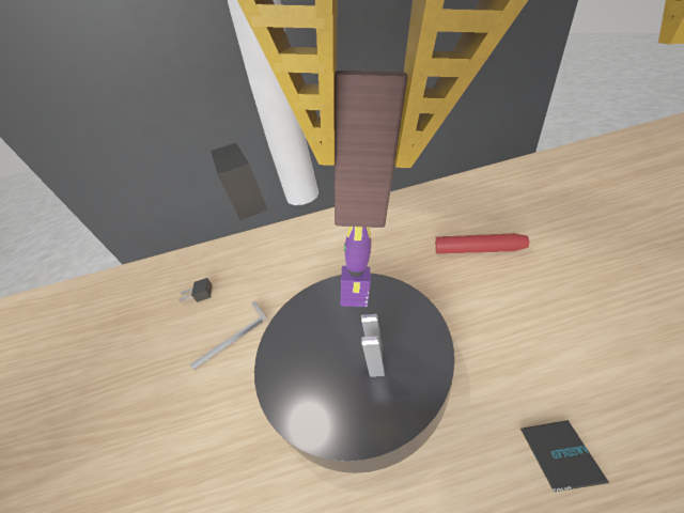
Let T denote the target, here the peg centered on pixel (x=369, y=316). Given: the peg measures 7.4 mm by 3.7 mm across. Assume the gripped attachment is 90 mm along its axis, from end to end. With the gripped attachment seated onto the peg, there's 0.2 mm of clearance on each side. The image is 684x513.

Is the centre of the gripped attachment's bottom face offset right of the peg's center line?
no
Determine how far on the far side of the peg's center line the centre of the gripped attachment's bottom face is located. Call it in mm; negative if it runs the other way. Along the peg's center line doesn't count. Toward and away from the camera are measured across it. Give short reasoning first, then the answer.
Bottom at [354, 299], peg at [369, 316]
Gap along the axis ≈ 4.3 mm
Pushed straight on, it lands at [355, 304]
Its miss has a component of 14.0 px away from the camera
Scale that way ≈ 1.7 px/mm
Offset = 14.0 / 1.7 = 8.2 mm
Answer: +8.2
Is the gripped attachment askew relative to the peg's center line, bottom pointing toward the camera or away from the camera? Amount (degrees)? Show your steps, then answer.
If it were straight, the gripped attachment would be seen about 41° from end-on
It's seen about 39° from end-on
Its tail end leans 41 - 39 = 2° toward the camera, so its bottom points away from the camera
Answer: away, 2°
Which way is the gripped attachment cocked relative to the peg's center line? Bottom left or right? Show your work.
Bottom at [354, 299]
50 mm back along its center line: [360, 208]
If it were straight, that would be at [333, 209]
The difference has a component of 27.2 px right
At about 2.82 px/mm, that's 27.2 / 2.82 = 9.6 mm
Its tail end leans asin(9.6 / 50) = 11° that way, so its bottom points left
Answer: left
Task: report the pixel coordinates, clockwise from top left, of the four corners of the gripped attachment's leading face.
[341, 291], [367, 292], [367, 307], [340, 306]
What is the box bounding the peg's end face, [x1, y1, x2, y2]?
[362, 313, 376, 319]
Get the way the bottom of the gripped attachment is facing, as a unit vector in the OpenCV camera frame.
[-0.02, 0.74, 0.67]
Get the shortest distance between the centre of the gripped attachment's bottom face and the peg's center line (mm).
9.8 mm
